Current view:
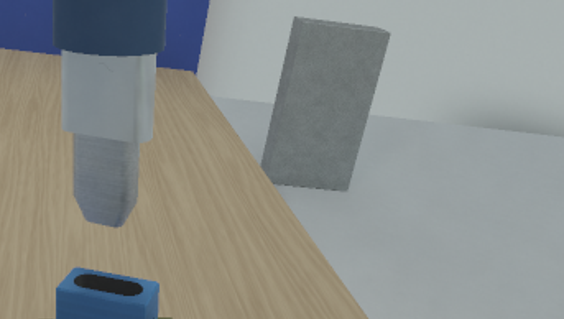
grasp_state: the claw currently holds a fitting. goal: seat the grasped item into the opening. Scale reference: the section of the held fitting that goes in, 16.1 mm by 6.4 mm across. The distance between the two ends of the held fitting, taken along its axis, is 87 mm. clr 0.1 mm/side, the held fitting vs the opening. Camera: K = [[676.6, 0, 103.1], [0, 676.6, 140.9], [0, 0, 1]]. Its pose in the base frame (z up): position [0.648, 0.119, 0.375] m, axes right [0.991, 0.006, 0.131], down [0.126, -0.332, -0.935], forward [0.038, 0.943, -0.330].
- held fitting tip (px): (104,221)
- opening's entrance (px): (108,284)
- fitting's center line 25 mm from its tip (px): (106,121)
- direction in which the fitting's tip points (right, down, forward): [-0.02, 0.94, 0.33]
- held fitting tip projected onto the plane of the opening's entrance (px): (103,260)
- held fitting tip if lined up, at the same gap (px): (108,243)

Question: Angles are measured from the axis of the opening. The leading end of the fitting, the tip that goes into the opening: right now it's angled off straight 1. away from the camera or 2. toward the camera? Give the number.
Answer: 1

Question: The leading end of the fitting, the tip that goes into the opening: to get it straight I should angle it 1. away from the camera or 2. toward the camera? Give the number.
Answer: 2

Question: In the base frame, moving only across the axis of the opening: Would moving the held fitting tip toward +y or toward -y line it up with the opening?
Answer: -y

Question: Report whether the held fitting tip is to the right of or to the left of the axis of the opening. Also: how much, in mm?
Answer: 1.1 mm left

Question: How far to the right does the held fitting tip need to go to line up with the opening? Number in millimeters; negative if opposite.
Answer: +1.1

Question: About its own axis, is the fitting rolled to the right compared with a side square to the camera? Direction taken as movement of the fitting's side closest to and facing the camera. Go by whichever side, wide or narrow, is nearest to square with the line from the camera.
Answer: no

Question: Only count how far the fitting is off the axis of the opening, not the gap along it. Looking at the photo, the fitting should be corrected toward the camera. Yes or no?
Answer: Yes

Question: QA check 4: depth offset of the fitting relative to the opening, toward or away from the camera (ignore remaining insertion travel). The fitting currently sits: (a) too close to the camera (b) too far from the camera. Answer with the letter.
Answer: b

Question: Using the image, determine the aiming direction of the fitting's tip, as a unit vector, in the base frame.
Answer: [0.11, 0.00, -0.99]

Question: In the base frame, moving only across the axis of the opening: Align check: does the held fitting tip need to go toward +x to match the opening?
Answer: yes
